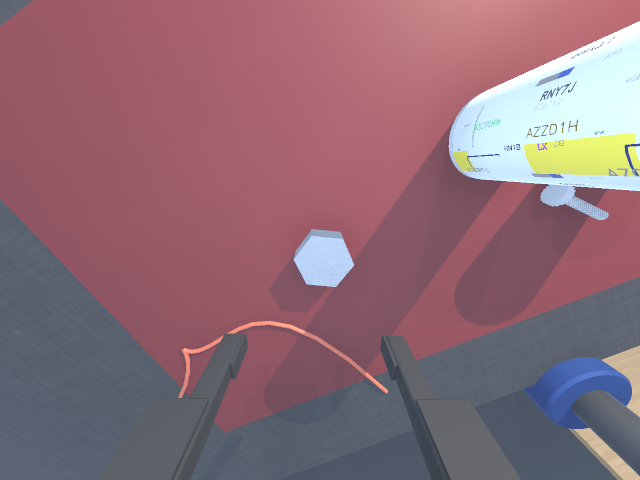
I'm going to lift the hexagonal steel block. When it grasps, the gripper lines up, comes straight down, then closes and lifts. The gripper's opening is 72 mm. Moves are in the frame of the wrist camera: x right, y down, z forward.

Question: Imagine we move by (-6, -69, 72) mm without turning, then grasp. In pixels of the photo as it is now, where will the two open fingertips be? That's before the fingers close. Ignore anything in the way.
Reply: (268, 222) and (351, 223)

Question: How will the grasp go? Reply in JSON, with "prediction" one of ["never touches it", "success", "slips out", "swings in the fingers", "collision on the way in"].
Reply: {"prediction": "never touches it"}
